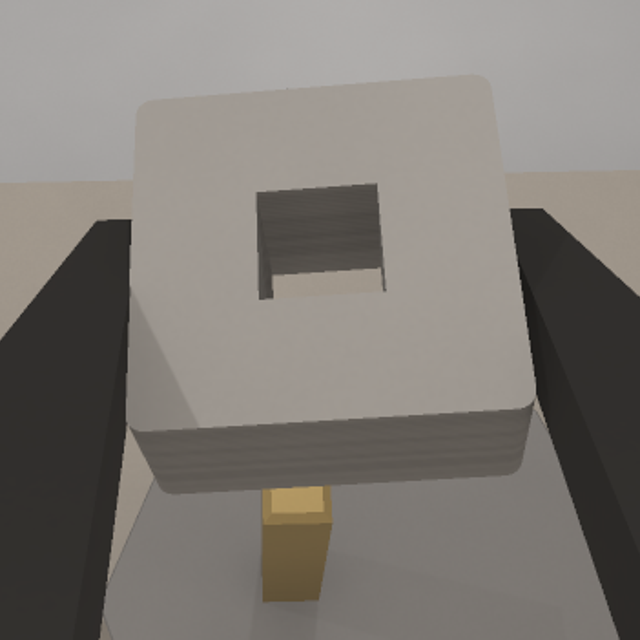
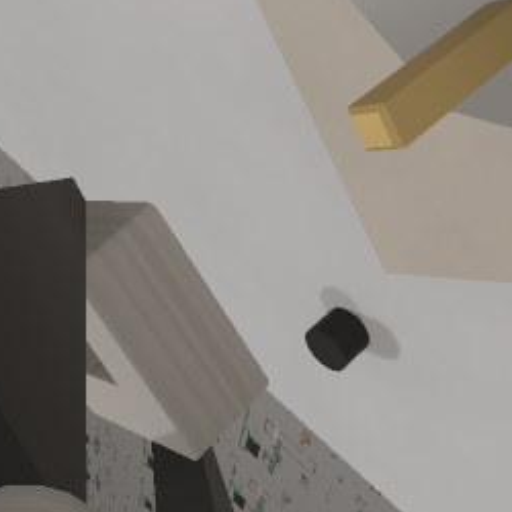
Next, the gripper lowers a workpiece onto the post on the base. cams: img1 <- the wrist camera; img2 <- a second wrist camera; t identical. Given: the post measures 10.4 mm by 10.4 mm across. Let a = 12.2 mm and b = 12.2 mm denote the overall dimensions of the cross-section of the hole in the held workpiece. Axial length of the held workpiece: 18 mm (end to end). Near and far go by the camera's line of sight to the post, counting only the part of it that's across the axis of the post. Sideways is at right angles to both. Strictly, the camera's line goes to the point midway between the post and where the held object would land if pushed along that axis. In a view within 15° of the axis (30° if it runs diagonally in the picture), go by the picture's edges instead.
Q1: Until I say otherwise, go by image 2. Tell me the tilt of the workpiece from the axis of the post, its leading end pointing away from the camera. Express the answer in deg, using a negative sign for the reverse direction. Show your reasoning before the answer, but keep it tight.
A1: If it were straight, the workpiece would be seen about 66° from end-on
It's seen about 70° from end-on
Its tail end leans 70 - 66 = 4° further from the camera, so its leading end points nearer to the camera
=> -4

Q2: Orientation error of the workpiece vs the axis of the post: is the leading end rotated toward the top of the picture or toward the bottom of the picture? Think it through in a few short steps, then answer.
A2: Leading end at (155, 285)
10 mm back along its center line: (114, 322)
If it were straight, that would be at (112, 318)
The difference has a component of 4.8 px toward the bottom of the picture
At about 5.94 px/mm, that's 4.8 / 5.94 = 0.8 mm
Its tail end leans asin(0.8 / 10) = 5° that way, so its leading end points toward the top of the picture
=> up

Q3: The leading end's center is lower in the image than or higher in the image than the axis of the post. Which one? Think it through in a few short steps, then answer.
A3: Leading end at (155, 285), post at (371, 130)
Gap along the axis ≈ 59.6 mm
Pushed straight on, it lands at (367, 121)
Its miss has a component of 9.7 px toward the top of the picture
Scale that way ≈ 4.98 px/mm
Offset = 9.7 / 4.98 = 1.9 mm
=> higher

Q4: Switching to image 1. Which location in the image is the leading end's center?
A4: (329, 320)

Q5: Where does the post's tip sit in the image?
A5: (296, 487)

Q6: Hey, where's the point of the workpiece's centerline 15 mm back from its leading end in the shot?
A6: (320, 253)

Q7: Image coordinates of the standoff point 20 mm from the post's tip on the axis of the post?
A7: (300, 442)

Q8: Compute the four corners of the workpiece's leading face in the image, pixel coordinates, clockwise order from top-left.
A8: (163, 189), (481, 165), (524, 475), (156, 496)

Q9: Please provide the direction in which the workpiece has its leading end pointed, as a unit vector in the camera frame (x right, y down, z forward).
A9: [0.10, 0.53, 0.84]

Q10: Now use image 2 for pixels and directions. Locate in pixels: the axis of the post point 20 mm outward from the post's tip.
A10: (307, 180)

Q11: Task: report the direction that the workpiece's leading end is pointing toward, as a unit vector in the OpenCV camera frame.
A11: [0.71, -0.58, 0.39]

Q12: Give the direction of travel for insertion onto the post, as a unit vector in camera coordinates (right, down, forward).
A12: [0.75, -0.49, 0.45]

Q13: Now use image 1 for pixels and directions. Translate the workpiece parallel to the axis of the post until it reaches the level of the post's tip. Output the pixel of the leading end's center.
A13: (310, 486)

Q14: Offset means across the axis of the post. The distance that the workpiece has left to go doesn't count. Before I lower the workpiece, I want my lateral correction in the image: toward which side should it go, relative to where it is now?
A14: The left.

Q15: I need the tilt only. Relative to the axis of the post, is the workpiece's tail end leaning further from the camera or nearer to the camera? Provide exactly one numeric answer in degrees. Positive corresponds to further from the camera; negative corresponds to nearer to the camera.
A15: 1
